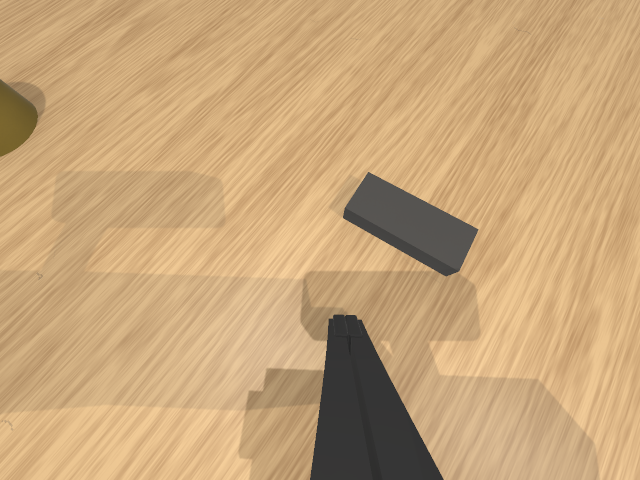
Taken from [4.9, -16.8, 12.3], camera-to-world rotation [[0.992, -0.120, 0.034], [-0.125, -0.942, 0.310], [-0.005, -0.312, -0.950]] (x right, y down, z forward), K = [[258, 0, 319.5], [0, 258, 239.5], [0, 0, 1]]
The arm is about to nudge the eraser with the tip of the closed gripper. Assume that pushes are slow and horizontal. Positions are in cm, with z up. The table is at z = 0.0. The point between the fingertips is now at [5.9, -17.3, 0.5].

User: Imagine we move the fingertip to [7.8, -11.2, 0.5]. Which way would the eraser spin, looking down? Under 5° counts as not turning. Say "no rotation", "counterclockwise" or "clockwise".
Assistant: clockwise

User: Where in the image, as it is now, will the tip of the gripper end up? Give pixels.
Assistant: [364, 202]

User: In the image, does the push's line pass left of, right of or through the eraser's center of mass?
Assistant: Left of it
